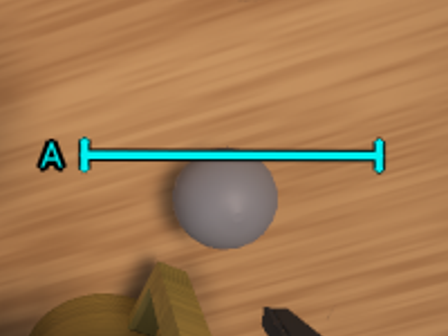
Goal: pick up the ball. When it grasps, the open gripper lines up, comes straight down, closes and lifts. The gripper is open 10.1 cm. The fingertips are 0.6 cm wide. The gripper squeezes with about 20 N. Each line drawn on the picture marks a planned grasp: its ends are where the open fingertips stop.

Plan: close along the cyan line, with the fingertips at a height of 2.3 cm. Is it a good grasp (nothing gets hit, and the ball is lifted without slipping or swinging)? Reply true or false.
false
